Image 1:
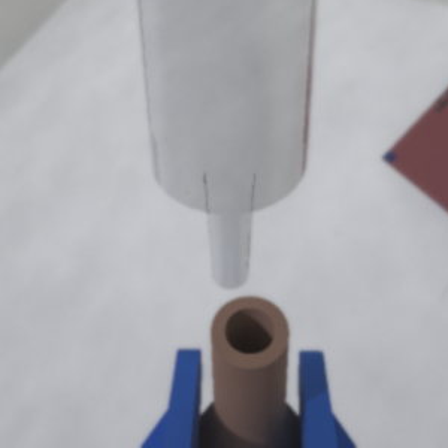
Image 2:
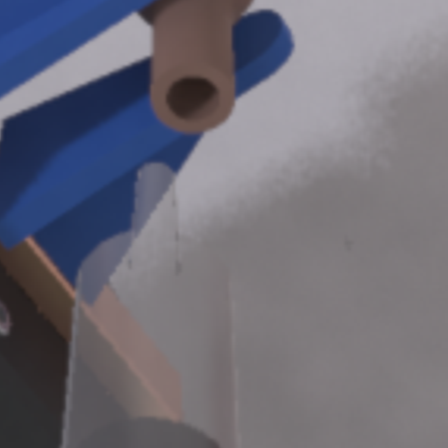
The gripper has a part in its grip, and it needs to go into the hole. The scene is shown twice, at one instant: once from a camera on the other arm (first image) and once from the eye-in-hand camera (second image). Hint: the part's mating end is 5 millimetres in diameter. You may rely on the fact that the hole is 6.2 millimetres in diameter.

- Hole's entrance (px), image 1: (249, 330)
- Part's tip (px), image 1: (230, 273)
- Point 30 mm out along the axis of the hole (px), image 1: (250, 145)
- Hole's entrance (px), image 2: (193, 98)
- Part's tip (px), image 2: (156, 177)
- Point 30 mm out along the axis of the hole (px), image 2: (196, 274)
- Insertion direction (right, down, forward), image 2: [0.06, -0.47, 0.88]
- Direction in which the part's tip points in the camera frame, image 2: [0.06, -0.48, 0.88]
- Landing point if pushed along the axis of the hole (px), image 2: (157, 98)
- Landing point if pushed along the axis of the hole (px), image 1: (231, 356)
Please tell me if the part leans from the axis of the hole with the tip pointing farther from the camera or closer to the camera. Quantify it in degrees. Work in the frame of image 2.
0°
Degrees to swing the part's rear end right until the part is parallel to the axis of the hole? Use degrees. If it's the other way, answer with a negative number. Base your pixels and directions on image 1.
0
